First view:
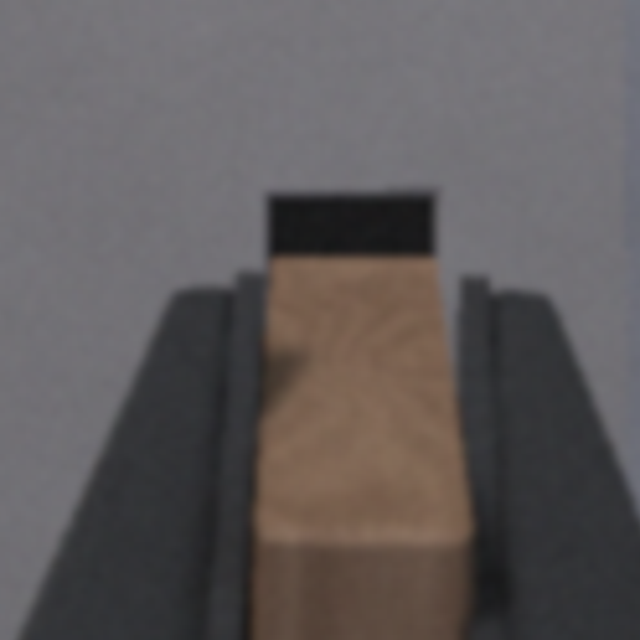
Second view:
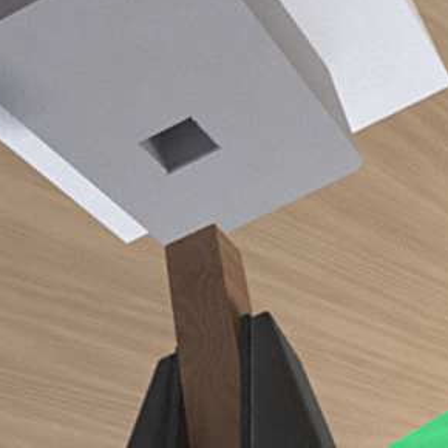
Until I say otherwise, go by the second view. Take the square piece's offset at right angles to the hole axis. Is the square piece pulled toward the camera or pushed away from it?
pushed
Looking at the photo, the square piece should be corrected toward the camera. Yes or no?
Yes
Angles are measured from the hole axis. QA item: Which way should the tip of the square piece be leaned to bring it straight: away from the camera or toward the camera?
The tip should be leaned 4.0° toward the camera.
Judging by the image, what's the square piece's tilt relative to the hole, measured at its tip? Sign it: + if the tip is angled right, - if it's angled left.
2.3°
